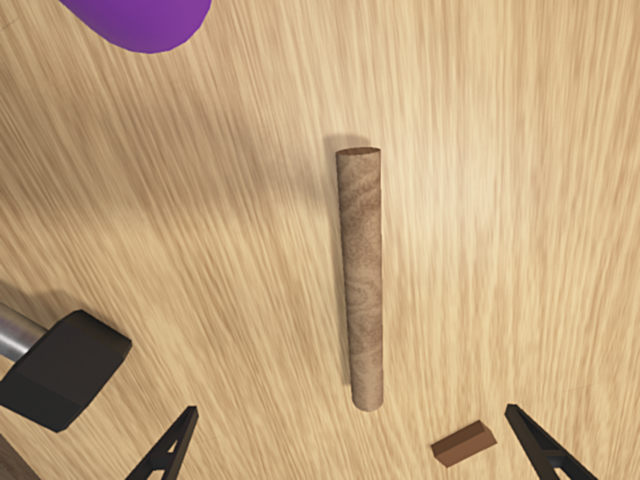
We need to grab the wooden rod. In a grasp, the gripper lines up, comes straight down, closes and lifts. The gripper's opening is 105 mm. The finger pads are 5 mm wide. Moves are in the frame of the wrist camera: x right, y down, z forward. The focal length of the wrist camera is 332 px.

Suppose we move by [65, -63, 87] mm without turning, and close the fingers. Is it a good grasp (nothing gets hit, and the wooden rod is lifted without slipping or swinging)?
No.

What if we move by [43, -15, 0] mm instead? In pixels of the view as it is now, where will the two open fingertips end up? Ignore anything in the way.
[324, 366] and [632, 364]

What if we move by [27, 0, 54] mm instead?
[290, 356] and [498, 354]

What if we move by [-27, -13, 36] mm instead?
[166, 340] and [400, 338]

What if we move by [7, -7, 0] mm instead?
[217, 390] and [524, 388]

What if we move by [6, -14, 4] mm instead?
[219, 366] and [516, 364]

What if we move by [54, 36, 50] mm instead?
[345, 432] and [558, 431]

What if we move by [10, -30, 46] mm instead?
[254, 299] and [473, 297]
